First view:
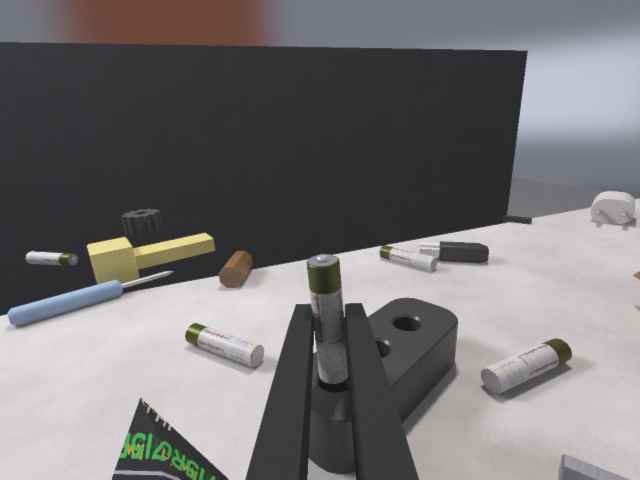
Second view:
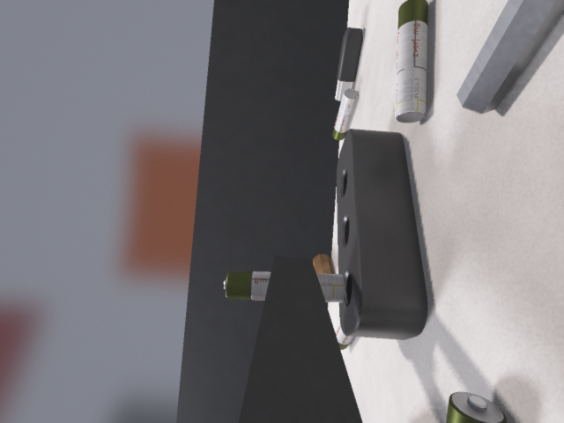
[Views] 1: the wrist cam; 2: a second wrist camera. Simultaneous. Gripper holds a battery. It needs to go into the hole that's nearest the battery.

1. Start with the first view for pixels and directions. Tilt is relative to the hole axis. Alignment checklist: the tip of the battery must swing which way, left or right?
left
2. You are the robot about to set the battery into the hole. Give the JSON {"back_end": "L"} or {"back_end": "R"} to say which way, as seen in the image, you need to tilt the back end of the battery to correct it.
{"back_end": "R"}
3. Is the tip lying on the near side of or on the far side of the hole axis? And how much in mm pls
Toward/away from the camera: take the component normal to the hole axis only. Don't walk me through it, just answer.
0 mm
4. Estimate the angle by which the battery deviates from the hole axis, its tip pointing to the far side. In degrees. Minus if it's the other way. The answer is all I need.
0
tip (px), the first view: [334, 374]
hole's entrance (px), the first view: [335, 378]
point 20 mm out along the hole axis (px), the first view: [333, 330]
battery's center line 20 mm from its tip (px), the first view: [329, 325]
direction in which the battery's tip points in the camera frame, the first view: [0.09, 0.94, 0.33]
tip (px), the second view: [342, 288]
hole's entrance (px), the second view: [347, 287]
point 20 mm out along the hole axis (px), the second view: [295, 283]
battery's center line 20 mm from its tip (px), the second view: [290, 286]
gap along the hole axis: 2 mm
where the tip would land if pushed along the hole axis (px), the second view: [347, 288]
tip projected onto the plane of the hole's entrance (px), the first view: [334, 378]
